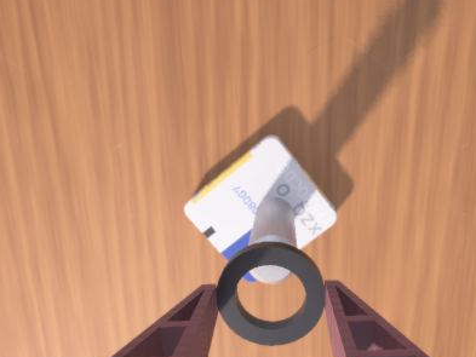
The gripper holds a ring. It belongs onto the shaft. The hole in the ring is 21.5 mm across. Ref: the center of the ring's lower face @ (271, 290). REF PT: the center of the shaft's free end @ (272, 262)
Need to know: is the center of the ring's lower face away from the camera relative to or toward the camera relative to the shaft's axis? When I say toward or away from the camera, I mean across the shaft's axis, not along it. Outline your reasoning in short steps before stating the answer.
Leading end at (271, 290), shaft at (272, 262)
Gap along the axis ≈ 18.4 mm
Pushed straight on, it lands at (272, 267)
Its miss has a component of 5.3 px away from the camera
Scale that way ≈ 2.63 px/mm
Offset = 5.3 / 2.63 = 2.0 mm
Answer: Away
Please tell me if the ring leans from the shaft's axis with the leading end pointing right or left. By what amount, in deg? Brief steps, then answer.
Leading end at (271, 290)
10 mm back along its center line: (269, 306)
If it were straight, that would be at (270, 305)
The difference has a component of 1.5 px left
At about 3.45 px/mm, that's 1.5 / 3.45 = 0.4 mm
Its rear end leans asin(0.4 / 10) = 2° that way, so its leading end points right
Answer: 2° right
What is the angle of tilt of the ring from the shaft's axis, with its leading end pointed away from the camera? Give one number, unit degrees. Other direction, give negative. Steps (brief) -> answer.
If it were straight, the ring would be seen about 26° from end-on
It's seen about 26° from end-on
Its rear end leans 26 - 26 = 0°
Answer: 0
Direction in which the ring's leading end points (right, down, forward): [0.03, -0.29, 0.96]
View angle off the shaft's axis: 22°
